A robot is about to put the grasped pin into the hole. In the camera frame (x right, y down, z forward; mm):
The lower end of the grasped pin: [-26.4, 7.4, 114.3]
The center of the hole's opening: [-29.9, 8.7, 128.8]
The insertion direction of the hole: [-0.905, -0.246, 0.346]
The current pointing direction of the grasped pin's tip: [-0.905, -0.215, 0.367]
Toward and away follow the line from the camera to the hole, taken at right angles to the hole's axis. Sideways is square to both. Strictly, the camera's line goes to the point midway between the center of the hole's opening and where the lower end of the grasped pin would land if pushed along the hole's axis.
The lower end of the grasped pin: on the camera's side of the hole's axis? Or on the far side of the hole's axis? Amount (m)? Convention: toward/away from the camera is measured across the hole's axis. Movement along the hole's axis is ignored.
camera's side, 0.0127 m
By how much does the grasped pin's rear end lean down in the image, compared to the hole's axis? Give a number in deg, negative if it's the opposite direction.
-1.5
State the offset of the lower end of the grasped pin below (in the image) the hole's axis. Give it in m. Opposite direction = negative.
-0.0003
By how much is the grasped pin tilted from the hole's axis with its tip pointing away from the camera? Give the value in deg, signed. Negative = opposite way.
1.5
